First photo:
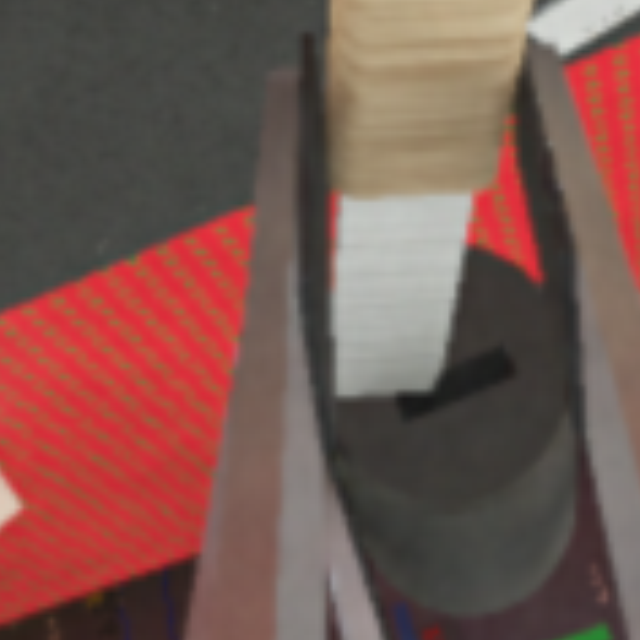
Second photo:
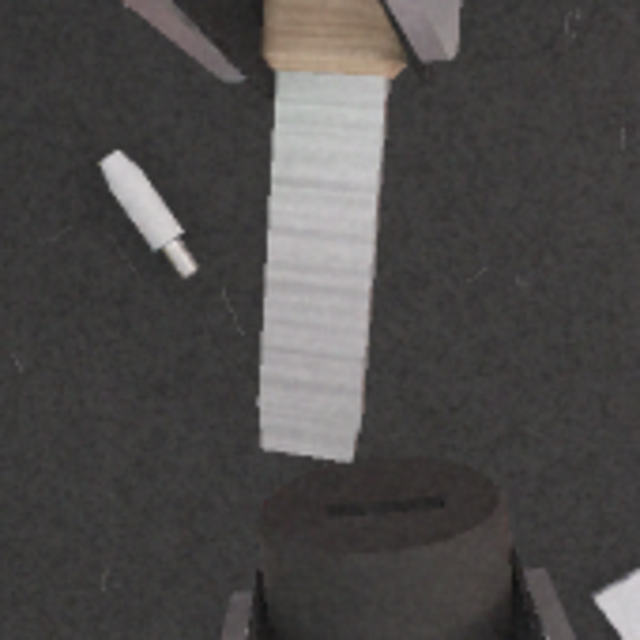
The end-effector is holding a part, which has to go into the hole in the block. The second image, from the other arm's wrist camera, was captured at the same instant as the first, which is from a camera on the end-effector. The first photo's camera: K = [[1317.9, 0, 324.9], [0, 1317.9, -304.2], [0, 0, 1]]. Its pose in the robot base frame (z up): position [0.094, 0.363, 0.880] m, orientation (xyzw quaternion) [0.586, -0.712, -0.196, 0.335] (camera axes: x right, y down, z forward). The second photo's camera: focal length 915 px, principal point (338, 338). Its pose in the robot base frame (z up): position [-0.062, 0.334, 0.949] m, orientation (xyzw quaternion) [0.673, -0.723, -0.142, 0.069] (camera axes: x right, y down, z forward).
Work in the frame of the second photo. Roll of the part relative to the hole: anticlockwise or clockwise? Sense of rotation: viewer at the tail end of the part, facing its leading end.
clockwise
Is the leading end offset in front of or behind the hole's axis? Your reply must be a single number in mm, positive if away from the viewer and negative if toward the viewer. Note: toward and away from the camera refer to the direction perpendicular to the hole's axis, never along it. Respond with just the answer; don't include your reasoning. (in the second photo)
-0.1
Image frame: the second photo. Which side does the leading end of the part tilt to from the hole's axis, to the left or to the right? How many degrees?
left, 10 degrees
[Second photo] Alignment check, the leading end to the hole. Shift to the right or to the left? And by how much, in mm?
right, 11.9 mm
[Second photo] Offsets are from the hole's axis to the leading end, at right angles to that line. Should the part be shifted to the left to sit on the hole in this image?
No
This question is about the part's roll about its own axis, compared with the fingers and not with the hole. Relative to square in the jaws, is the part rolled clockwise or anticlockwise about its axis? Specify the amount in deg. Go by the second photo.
anticlockwise, 3 degrees
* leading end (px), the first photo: (381, 389)
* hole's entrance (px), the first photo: (455, 383)
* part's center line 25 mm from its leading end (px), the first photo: (391, 306)
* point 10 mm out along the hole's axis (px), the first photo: (451, 357)
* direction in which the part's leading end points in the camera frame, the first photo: [-0.03, 0.79, 0.61]
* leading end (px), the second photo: (307, 454)
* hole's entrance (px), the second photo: (384, 506)
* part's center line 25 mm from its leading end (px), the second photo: (317, 305)
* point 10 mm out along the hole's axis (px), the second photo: (379, 450)
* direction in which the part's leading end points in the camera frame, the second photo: [-0.07, 0.97, 0.22]
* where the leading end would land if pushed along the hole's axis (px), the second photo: (313, 513)
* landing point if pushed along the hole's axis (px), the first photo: (387, 415)
